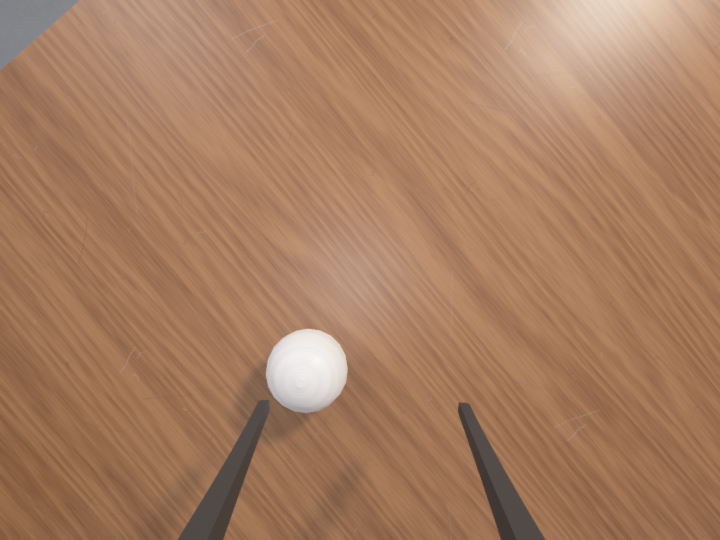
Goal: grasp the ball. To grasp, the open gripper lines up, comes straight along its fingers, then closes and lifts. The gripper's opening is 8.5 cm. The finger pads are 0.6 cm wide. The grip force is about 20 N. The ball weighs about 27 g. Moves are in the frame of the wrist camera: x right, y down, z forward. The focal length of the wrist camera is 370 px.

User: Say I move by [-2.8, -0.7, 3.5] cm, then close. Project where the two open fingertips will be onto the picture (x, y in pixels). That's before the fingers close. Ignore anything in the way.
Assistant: [233, 368] and [389, 370]

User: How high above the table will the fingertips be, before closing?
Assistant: 2.4 cm

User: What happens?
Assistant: It's held firmly, and lifts cleanly.

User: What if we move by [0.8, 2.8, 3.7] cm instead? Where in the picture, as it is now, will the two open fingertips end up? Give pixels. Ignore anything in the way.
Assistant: [299, 431] and [454, 433]

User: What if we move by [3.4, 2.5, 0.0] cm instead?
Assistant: [344, 459] and [534, 462]

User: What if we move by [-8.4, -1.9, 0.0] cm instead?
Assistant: [84, 362] and [271, 364]

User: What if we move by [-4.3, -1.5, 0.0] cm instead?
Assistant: [174, 370] and [362, 373]

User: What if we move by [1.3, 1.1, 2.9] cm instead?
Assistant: [307, 405] and [468, 408]

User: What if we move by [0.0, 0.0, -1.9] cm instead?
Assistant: [258, 421] and [470, 424]

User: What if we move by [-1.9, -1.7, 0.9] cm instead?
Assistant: [233, 361] and [412, 363]
